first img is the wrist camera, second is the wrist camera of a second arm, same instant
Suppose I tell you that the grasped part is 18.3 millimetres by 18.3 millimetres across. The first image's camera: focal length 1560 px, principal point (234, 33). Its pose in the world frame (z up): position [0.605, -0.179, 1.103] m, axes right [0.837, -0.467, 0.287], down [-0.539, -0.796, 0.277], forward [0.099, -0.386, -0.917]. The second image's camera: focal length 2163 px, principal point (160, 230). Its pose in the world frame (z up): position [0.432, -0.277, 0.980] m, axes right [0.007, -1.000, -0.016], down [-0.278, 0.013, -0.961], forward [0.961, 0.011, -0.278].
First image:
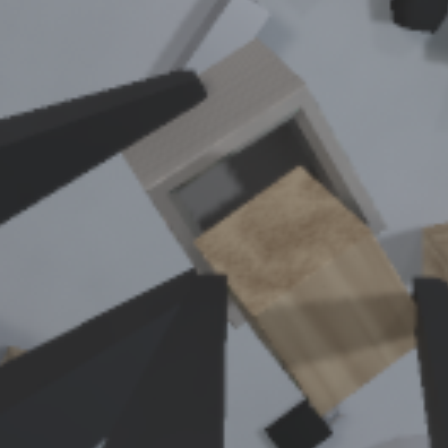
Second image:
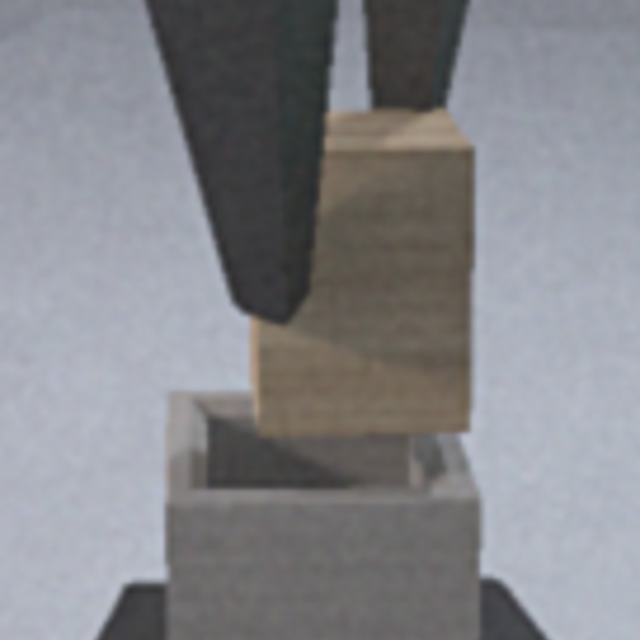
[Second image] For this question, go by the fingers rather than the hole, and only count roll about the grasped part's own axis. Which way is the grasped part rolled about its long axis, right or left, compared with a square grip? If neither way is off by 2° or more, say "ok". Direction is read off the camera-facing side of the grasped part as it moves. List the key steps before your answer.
Across its leading end, its midline runs from (253, 405) to (456, 401)
Square in the fingers, that would run from (265, 388) to (448, 418)
So it's rolled about 32° right
Answer: Right
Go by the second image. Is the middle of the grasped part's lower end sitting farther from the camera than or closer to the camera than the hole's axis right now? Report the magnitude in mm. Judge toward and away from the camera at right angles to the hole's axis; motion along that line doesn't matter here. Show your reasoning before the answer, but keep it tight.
The second image: leading end at (355, 403), hole at (313, 439)
The first image: leading end at (276, 250), hole at (270, 210)
Let g be the gap along the axis, d the offset away from the second image's camera, and s the offset to the right in the second image
s ≈ 3.7 mm
In the second image it looks 3.3 mm out along the axis: 0.93 g + 0.37 d = 3.3
In the first image it looks -2.9 mm across the axis (right is positive): 0.98 d - 0.18 s = -2.9
Solving: g = 4.5 mm, d = -2.3 mm
Answer: 2.3 mm closer
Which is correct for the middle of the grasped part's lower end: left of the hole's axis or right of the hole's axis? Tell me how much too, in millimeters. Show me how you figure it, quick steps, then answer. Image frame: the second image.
Leading end at (355, 403), hole at (313, 439)
Gap along the axis ≈ 4.5 mm
Pushed straight in, it lands at (354, 449)
Its miss has a component of 40.9 px right
Scale that way ≈ 10.95 px/mm
Offset = 40.9 / 10.95 = 3.7 mm
Answer: 3.7 mm right
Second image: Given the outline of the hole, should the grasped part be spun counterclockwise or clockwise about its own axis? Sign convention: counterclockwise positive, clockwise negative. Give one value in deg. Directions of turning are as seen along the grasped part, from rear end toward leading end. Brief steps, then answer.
Across its leading end, its midline runs from (253, 405) to (456, 401)
Matched to the hole, that would run from (253, 404) to (456, 401)
So it's rolled about 1° counterclockwise
Answer: -1
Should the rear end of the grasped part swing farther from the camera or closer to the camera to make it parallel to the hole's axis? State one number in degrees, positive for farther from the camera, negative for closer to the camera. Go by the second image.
-3
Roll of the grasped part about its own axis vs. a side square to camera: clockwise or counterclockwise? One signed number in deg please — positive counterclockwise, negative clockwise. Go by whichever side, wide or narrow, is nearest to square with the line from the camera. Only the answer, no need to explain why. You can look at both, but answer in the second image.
+6
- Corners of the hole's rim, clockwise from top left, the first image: (180, 195), (296, 119), (357, 223), (245, 298)
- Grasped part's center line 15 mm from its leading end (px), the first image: (316, 293)
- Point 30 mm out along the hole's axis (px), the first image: (342, 300)
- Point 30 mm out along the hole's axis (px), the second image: (314, 123)
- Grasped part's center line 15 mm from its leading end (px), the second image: (355, 242)
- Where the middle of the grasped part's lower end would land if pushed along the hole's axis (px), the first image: (267, 238)
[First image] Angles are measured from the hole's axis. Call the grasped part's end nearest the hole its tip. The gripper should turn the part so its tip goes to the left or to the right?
So the tip goes to the right.
